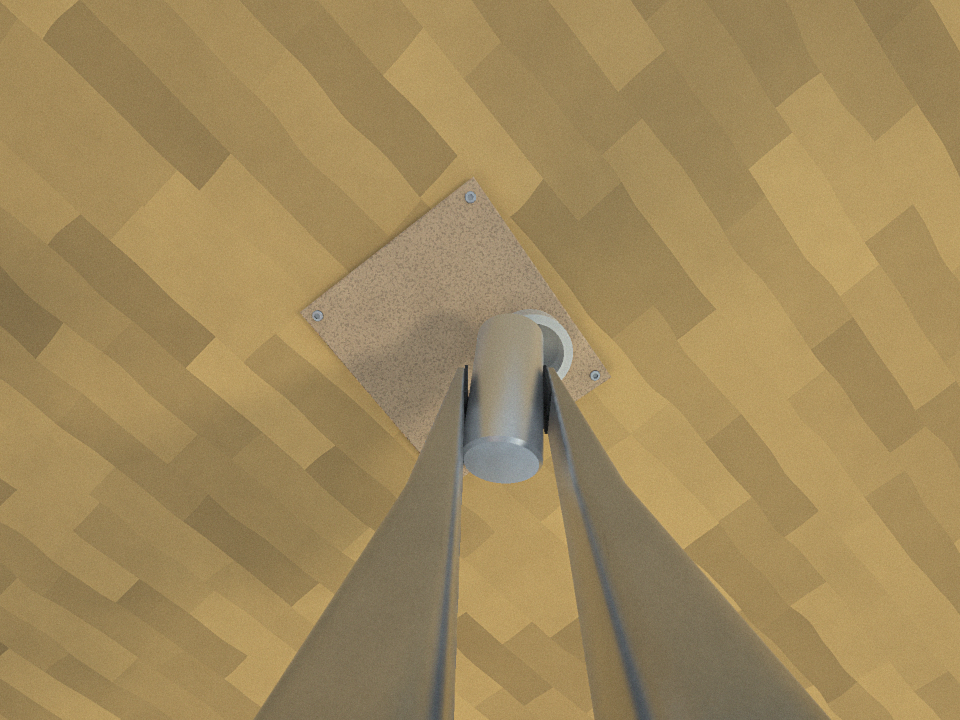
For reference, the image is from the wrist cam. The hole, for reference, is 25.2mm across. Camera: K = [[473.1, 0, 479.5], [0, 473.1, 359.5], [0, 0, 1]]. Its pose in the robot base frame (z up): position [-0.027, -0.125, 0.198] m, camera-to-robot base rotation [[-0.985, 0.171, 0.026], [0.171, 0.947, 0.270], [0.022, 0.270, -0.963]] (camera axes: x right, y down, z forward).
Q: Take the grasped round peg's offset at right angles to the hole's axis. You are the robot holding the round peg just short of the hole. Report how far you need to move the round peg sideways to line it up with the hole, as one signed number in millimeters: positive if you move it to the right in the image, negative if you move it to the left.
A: +10.3 mm
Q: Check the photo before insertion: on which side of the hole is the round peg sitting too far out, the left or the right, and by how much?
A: The left, 10.3 mm
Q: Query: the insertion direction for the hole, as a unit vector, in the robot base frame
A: [0.00, 0.00, -1.00]
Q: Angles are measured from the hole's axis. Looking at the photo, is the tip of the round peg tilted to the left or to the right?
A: To the right.
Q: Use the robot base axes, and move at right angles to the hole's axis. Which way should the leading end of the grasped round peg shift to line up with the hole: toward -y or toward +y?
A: +y
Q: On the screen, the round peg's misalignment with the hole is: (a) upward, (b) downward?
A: (a) upward
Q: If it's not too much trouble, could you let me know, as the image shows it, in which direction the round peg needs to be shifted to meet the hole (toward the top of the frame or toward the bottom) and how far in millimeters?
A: Toward the bottom of the frame, 10.8 mm
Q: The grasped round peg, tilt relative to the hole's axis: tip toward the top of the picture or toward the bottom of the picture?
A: up
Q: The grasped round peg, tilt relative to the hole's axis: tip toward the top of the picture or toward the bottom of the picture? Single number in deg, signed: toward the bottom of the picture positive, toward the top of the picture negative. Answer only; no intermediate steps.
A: -29
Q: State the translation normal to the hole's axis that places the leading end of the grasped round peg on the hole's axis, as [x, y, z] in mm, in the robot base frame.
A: [-8.3, 12.4, 0.0]
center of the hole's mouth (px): (532,354)
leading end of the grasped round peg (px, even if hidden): (510,336)
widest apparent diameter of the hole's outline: 63 px
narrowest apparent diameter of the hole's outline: 60 px
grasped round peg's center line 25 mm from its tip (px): (506,388)
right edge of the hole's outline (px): (563,354)
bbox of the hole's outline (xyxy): [500, 323, 563, 384]
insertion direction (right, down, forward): [-0.02, -0.27, 0.96]
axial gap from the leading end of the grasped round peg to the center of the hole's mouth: 15.1 mm
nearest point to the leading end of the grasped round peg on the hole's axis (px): (537,365)
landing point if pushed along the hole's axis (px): (507,328)
